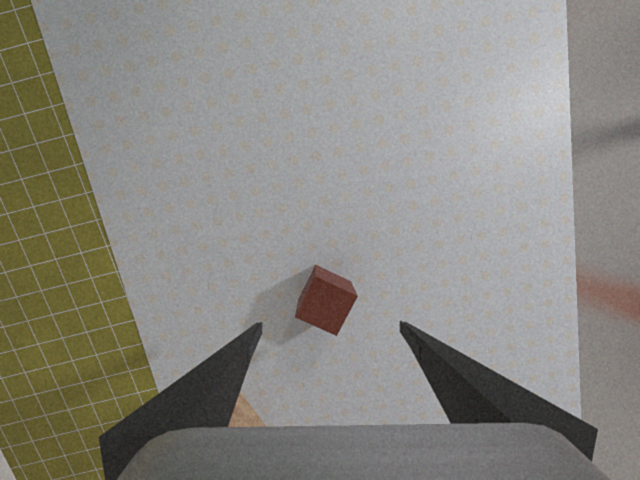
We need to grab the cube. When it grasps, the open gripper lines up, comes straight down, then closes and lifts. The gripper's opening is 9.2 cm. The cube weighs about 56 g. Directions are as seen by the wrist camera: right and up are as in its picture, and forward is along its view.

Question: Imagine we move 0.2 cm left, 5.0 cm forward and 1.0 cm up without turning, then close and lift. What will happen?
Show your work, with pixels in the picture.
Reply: Open fingertips: (274, 294) and (377, 293)
Their height above the table: 2.5 cm
Way in: clear.
The fingers overlap it by 1.5 cm from their tips.
Width at the pads: 4.6 cm
Once gripped, the pads press on it about 20° from head-on.
Weight: about 56 g
Center of mass: (325, 297), 0.6 cm horizontally from the middle of where it's gripped
The pads can hold that.
Answer: It's held firmly, and lifts cleanly.

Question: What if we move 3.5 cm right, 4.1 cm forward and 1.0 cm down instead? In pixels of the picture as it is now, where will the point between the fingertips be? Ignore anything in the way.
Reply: (370, 320)

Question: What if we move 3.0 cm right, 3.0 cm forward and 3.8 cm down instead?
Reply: (367, 359)

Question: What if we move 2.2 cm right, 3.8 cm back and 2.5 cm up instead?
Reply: (378, 304)

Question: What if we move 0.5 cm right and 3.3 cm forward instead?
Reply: (335, 311)

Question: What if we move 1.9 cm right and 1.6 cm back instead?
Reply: (363, 336)

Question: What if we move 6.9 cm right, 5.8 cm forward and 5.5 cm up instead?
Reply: (402, 243)

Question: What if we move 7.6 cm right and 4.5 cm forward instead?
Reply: (416, 307)
